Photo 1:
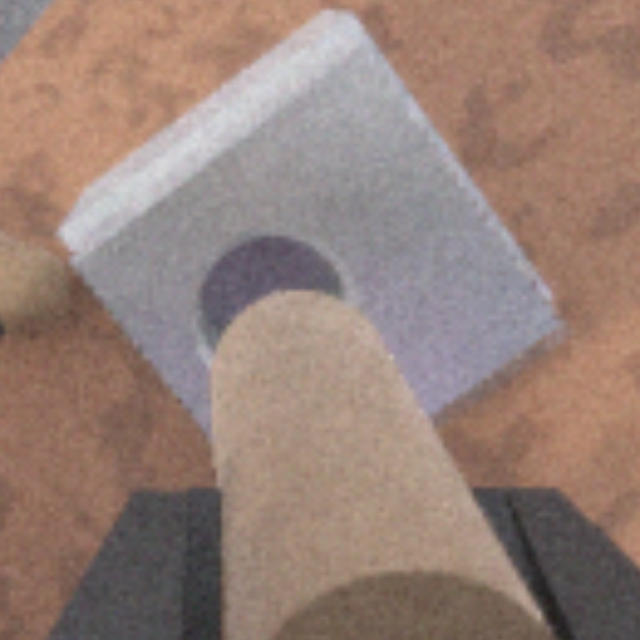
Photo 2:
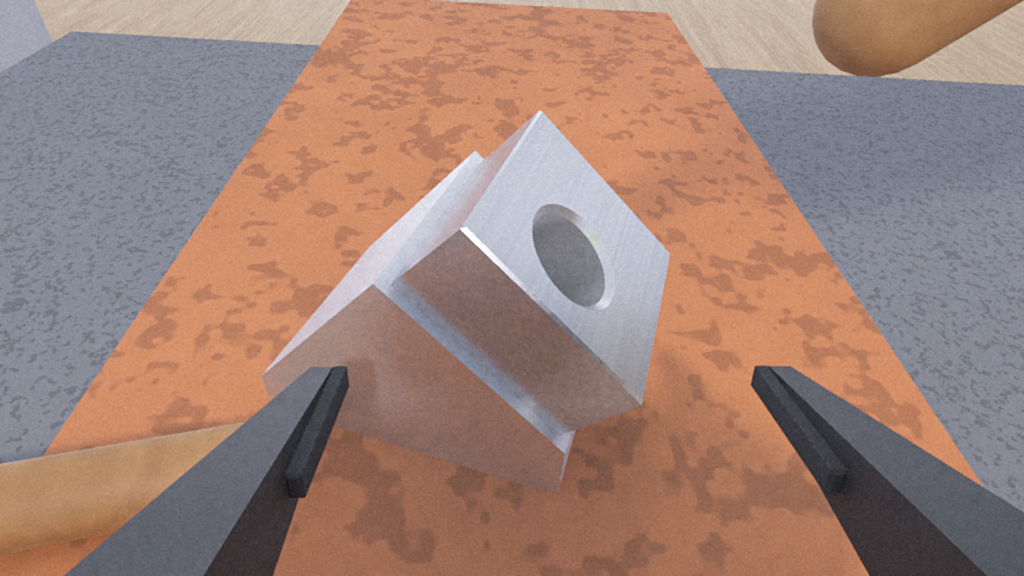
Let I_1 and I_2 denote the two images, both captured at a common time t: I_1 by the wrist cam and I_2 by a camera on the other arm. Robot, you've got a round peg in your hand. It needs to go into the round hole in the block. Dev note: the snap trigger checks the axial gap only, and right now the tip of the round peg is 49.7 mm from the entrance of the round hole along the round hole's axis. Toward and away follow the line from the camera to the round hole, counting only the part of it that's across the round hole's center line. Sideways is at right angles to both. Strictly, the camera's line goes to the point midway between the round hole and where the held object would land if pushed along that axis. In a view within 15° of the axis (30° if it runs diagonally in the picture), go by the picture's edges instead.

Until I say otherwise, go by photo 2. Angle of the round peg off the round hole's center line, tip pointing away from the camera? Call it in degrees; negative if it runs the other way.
-1
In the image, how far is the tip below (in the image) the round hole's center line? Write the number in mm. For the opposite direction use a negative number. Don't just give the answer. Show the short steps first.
Tip at [821, 51], round hole at [575, 255]
Gap along the axis ≈ 49.7 mm
Pushed straight in, it lands at [561, 227]
Its miss has a component of 31.4 px toward the top of the picture
Scale that way ≈ 5.33 px/mm
Offset = 31.4 / 5.33 = 5.9 mm
Answer: -5.9
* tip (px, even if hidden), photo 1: [293, 359]
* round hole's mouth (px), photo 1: [273, 312]
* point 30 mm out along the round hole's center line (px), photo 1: [285, 369]
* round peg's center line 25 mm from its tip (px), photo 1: [317, 437]
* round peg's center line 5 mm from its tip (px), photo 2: [859, 25]
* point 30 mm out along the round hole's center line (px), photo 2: [715, 168]
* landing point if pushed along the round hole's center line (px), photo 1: [271, 266]
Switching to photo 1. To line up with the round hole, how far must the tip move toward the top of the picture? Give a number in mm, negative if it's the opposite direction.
-6.1
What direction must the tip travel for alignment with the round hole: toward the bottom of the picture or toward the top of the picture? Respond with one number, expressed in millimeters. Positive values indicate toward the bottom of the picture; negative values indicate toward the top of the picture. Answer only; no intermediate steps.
6.1
